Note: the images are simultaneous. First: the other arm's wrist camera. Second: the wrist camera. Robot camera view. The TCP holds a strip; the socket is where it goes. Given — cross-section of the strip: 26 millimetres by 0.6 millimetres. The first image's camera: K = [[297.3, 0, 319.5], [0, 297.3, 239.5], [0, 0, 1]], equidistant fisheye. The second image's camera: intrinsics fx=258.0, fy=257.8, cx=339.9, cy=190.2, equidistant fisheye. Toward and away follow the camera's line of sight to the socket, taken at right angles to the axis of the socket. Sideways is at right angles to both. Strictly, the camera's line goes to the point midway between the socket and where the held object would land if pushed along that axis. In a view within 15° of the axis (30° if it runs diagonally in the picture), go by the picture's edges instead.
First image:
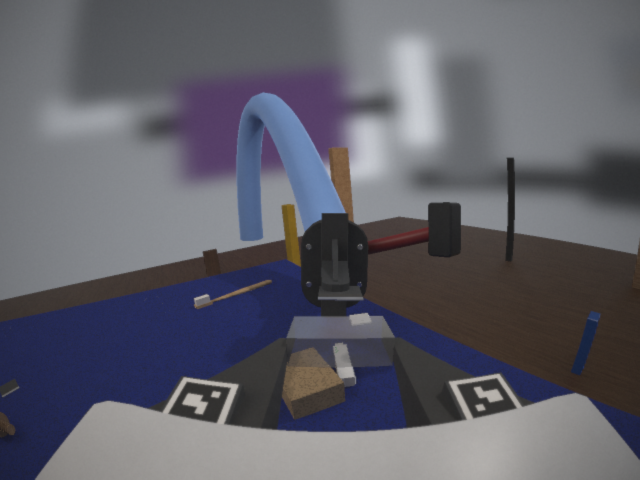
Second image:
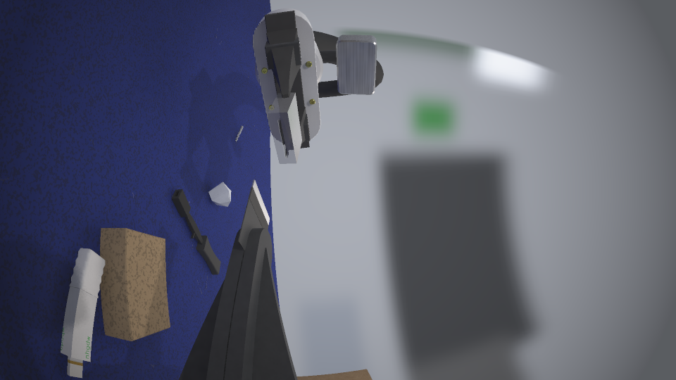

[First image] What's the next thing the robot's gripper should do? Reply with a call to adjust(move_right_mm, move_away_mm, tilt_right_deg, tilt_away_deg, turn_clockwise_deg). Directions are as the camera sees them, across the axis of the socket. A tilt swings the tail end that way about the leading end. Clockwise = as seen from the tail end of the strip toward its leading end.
adjust(-2.7, -0.1, -1, 3, 0)
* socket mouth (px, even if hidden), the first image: x=338, y=329
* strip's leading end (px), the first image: x=340, y=299
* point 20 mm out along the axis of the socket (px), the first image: x=337, y=314
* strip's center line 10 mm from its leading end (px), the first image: x=340, y=294
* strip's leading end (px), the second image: x=262, y=200
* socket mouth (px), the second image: x=282, y=140
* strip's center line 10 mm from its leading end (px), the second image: x=258, y=219
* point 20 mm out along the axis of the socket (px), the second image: x=275, y=163
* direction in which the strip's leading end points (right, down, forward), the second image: [-0.02, -0.73, 0.68]
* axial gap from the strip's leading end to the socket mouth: 47.3 mm
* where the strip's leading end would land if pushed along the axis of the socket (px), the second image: x=282, y=136
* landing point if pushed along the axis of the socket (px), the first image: x=345, y=328
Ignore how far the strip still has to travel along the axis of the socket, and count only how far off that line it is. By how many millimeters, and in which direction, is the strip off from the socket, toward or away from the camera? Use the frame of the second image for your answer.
2.5 mm toward the camera
